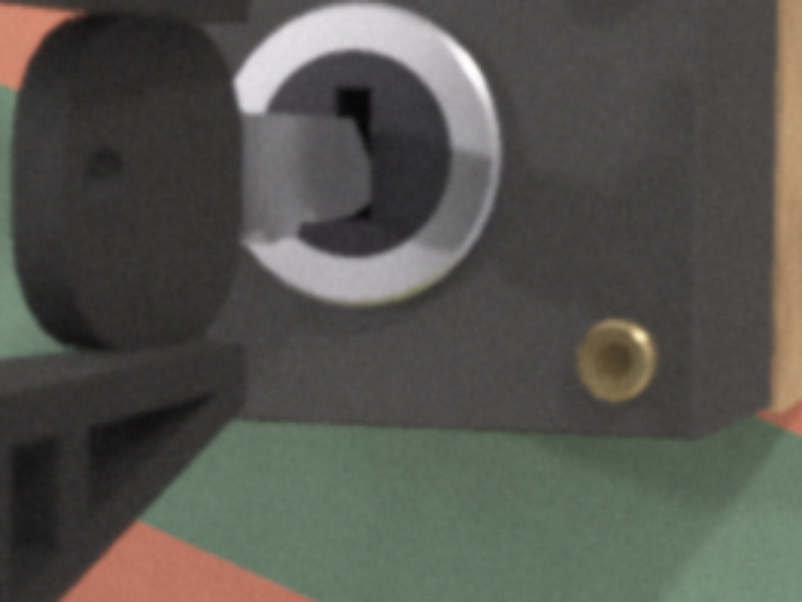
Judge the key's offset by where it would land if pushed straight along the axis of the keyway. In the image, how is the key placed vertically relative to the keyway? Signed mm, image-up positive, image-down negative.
-2 mm
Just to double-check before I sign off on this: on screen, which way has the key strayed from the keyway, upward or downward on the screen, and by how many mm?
Downward, 2 mm
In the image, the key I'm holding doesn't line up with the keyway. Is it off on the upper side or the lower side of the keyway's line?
lower
